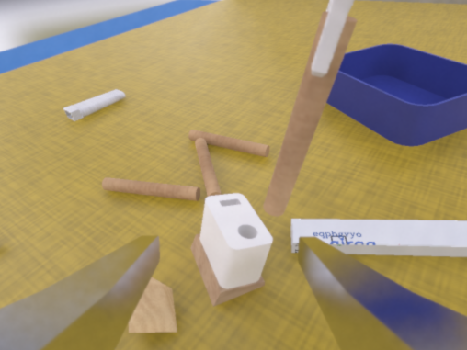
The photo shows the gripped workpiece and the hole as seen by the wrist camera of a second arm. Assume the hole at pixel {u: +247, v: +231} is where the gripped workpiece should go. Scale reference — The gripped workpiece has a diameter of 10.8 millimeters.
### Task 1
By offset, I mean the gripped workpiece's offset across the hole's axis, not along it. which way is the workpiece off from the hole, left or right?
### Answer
right
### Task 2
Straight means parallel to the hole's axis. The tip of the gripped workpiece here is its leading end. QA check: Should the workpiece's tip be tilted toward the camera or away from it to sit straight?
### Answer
The tip should be tilted 6° toward the camera.
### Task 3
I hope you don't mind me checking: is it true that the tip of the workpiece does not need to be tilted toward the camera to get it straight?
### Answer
No
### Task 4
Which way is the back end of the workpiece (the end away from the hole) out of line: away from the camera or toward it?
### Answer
Toward it
